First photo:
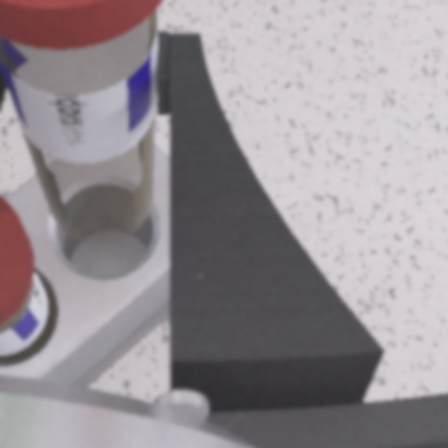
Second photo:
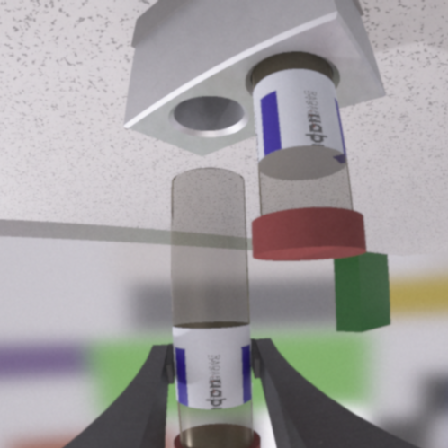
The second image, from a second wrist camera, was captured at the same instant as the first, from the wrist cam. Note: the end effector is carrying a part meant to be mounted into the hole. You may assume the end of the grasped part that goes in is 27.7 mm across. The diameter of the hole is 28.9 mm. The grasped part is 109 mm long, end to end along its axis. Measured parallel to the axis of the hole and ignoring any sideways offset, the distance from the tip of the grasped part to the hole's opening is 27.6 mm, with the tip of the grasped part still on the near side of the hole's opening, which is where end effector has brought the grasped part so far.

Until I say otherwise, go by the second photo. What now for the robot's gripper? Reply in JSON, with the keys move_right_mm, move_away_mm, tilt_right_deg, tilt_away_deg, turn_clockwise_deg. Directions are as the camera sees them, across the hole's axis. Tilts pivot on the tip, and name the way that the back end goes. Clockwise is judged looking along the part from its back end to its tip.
{"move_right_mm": 0.4, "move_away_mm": 0.0, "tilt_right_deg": 0, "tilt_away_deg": 0, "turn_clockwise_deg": 0}
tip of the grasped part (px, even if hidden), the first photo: [100, 194]
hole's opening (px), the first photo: [104, 226]
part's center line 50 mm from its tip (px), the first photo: [86, 107]
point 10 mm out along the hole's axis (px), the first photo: [102, 215]
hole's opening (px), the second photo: [208, 118]
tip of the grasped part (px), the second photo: [208, 180]
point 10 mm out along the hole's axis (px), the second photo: [208, 139]
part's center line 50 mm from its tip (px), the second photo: [210, 314]
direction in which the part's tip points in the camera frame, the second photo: [-0.03, -1.00, 0.08]
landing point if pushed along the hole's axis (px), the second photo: [207, 118]
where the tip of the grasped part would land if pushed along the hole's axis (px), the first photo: [105, 226]
